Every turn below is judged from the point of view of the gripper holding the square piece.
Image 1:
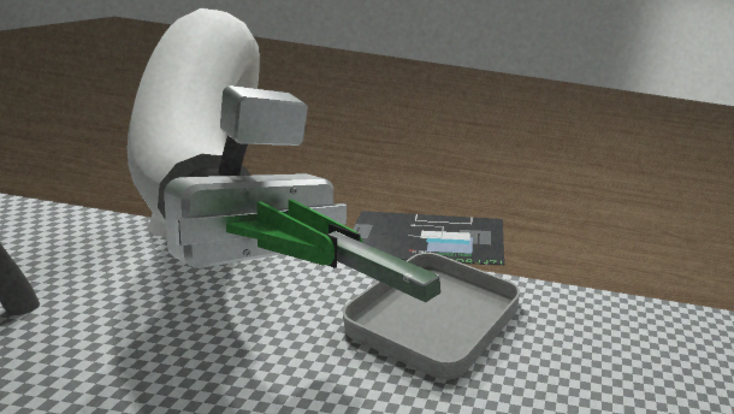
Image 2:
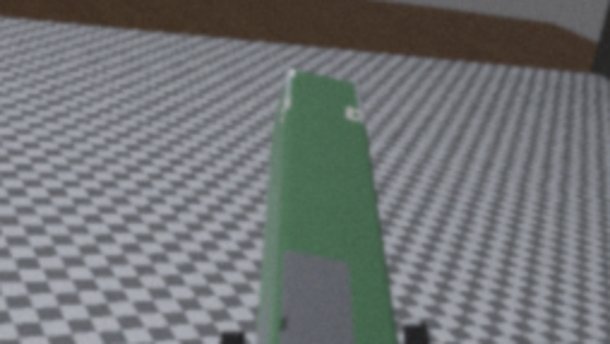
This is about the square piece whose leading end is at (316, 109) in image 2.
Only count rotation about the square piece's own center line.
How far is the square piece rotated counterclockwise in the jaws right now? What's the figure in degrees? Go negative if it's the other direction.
-14.6
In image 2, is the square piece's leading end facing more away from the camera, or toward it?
Away
